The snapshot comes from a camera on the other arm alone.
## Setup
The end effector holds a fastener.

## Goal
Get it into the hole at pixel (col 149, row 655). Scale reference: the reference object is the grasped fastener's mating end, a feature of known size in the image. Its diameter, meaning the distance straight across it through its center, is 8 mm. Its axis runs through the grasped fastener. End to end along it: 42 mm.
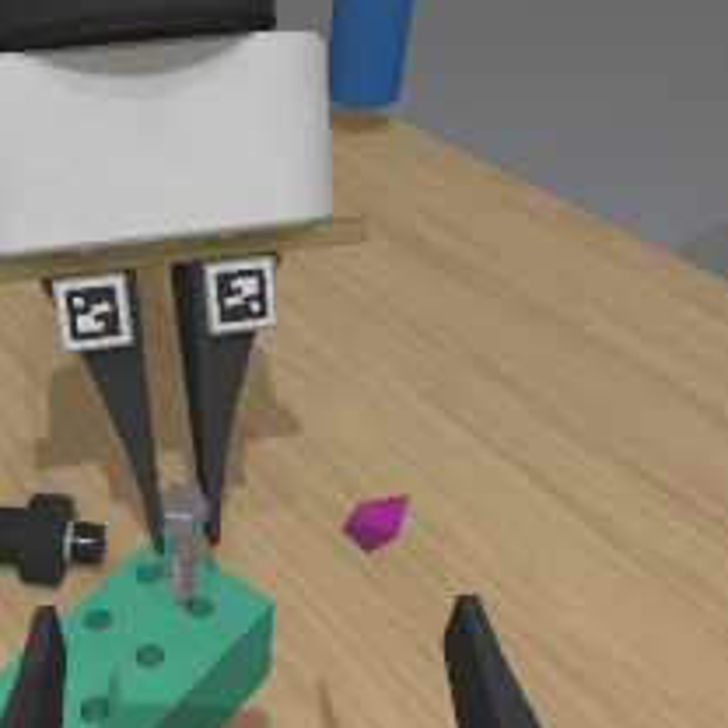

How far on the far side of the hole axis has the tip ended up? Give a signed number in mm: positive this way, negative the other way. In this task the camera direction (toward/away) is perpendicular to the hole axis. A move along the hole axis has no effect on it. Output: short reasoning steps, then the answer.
Tip at (183, 590), hole at (149, 655)
Gap along the axis ≈ 8.7 mm
Pushed straight in, it lands at (184, 608)
Its miss has a component of 44.5 px away from the camera
Scale that way ≈ 2.66 px/mm
Offset = 44.5 / 2.66 = 16.7 mm
So: 16.7
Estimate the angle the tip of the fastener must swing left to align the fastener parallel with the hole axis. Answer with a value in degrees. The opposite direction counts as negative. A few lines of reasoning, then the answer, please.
Tip at (183, 590)
30 mm back along its center line: (183, 528)
If it were straight, that would be at (180, 524)
The difference has a component of 2.8 px right
At about 3.54 px/mm, that's 2.8 / 3.54 = 0.8 mm
Its rear end leans asin(0.8 / 30) = 2° that way, so its tip points left
So: -2
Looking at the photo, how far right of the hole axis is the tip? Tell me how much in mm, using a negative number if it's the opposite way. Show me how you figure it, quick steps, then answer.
Tip at (183, 590), hole at (149, 655)
Gap along the axis ≈ 8.7 mm
Pushed straight in, it lands at (184, 608)
Its miss has a component of 37.7 px right
Scale that way ≈ 3.26 px/mm
Offset = 37.7 / 3.26 = 11.6 mm
So: 11.6
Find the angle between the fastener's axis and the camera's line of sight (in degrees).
36 deg
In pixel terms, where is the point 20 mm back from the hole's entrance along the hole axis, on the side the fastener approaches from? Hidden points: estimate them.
(145, 615)
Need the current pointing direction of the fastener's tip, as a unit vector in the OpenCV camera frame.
[-0.01, 0.67, 0.74]
